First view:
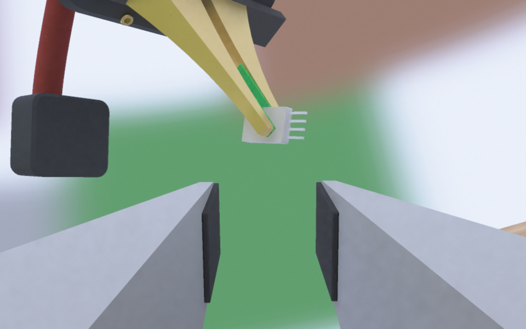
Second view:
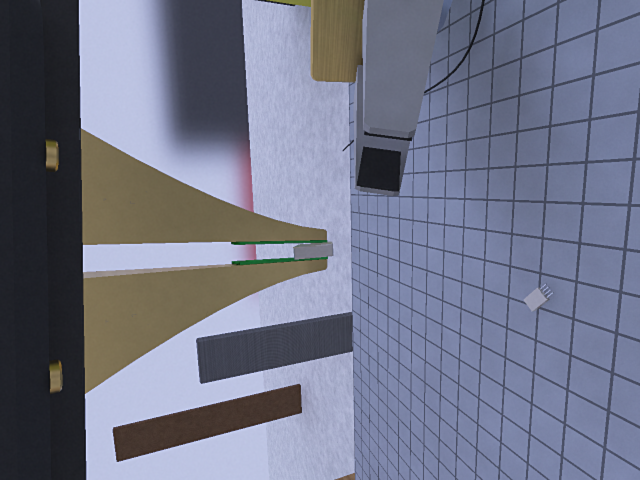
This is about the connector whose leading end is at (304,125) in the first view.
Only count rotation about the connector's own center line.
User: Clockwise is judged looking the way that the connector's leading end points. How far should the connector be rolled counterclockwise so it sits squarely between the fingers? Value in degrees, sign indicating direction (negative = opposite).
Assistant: -5
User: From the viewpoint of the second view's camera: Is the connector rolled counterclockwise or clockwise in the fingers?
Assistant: counterclockwise
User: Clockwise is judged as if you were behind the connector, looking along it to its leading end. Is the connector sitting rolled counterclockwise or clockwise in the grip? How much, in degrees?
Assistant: counterclockwise, 5 degrees
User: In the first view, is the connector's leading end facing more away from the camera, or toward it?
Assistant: toward
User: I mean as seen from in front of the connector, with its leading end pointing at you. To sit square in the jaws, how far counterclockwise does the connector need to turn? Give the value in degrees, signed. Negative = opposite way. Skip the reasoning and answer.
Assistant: 5
